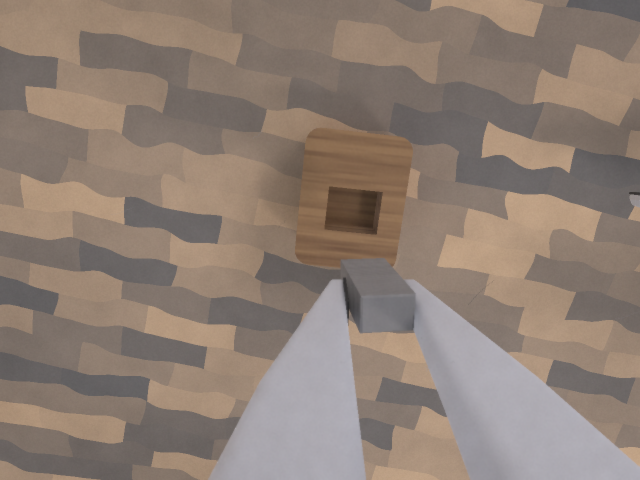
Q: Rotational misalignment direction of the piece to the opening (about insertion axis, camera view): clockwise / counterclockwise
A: counterclockwise

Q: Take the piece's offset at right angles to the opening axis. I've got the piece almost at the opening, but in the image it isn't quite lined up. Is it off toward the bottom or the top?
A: bottom

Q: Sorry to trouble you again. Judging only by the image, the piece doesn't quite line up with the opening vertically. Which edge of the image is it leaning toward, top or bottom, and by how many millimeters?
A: Bottom, 12.7 mm

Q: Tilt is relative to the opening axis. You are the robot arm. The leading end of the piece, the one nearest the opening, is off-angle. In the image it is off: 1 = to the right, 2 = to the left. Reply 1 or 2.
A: 2

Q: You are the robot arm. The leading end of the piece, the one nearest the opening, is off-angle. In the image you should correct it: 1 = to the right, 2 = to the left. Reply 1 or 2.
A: 1
